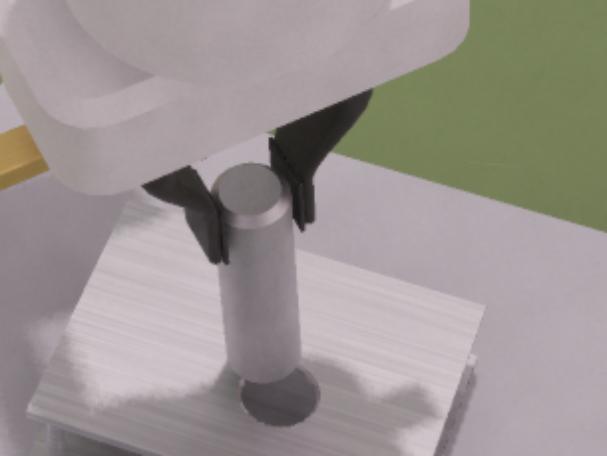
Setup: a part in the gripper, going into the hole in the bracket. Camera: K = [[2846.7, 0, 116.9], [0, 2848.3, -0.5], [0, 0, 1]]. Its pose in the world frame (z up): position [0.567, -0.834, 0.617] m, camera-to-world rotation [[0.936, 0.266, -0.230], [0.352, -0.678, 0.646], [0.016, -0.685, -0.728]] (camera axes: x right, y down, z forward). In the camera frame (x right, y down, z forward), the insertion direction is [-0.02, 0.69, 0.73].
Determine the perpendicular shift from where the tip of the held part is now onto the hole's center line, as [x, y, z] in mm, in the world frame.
[5.8, -5.6, 0.0]
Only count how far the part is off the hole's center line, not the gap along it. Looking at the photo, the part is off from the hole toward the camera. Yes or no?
No
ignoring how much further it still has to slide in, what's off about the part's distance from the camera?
it's too far
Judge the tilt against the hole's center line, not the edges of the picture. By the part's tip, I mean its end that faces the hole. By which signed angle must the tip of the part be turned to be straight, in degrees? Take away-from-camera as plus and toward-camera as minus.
-4°
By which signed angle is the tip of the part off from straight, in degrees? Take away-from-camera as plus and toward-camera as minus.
+4°
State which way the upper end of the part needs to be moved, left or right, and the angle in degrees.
Right, 5 degrees
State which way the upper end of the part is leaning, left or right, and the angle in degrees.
Left, 5 degrees
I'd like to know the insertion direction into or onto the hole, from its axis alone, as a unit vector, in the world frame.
[0.00, 0.00, -1.00]
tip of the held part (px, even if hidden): x=264, y=355
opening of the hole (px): x=279, y=393
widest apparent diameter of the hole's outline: 76 px
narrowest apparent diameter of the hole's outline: 62 px
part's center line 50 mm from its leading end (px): x=253, y=234
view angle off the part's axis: 32 degrees
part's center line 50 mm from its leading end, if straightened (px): x=276, y=222
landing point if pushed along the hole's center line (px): x=263, y=367
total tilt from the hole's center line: 7 degrees
